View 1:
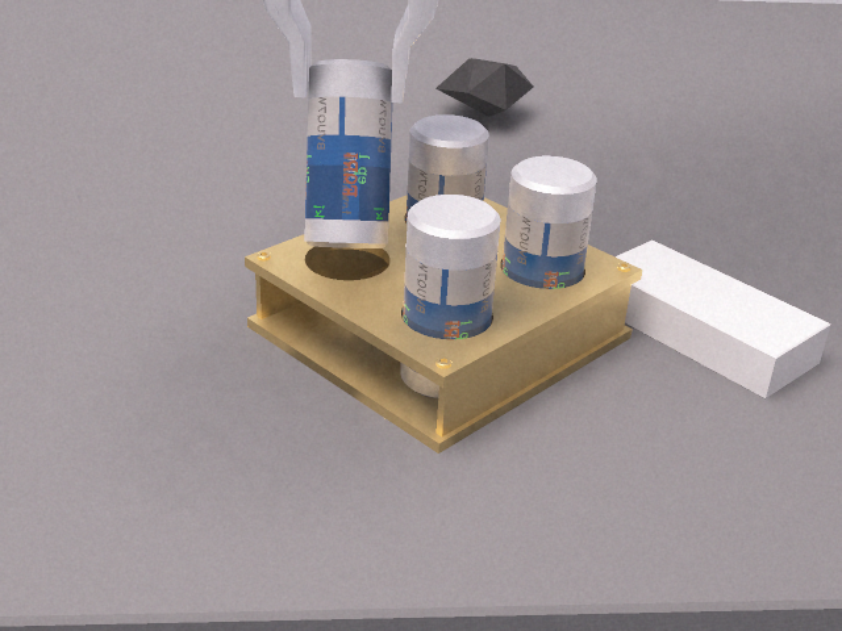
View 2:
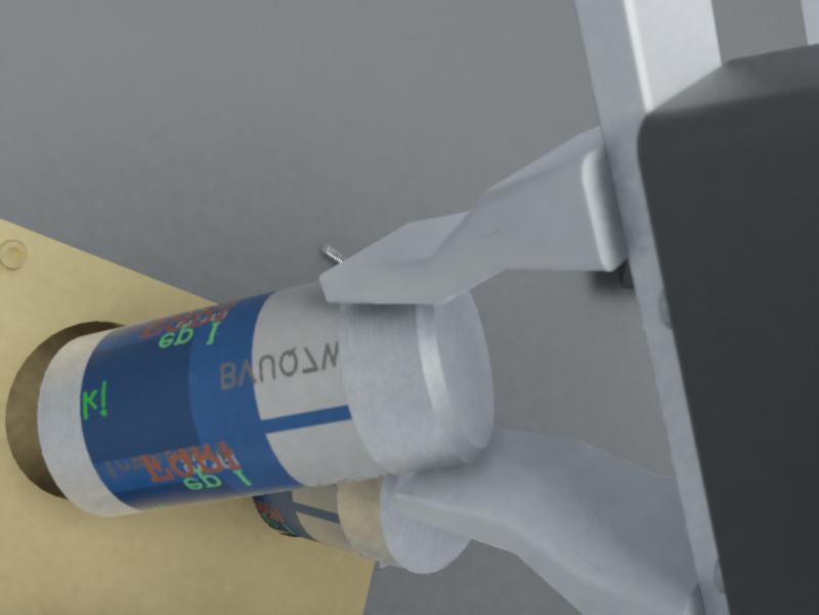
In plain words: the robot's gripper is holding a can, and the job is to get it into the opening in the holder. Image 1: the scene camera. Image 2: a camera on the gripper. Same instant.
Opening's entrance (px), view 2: (97, 410)
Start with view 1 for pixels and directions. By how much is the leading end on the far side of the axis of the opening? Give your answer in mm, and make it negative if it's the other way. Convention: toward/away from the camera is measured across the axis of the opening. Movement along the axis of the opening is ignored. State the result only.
-4.3
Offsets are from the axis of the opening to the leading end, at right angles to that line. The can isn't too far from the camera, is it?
No, it isn't.
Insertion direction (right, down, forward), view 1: [-0.05, 0.85, 0.52]
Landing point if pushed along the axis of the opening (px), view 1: (346, 264)
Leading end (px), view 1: (346, 247)
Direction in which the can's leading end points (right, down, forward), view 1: [-0.04, 1.00, 0.08]
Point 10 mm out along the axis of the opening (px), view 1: (347, 237)
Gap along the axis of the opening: 7.8 mm
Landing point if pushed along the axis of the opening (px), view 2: (77, 420)
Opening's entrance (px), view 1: (347, 259)
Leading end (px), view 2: (96, 425)
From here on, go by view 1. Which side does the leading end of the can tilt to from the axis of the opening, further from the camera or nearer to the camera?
Nearer
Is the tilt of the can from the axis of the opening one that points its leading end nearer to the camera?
Yes
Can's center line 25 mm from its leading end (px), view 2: (213, 403)
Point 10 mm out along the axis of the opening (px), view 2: (123, 416)
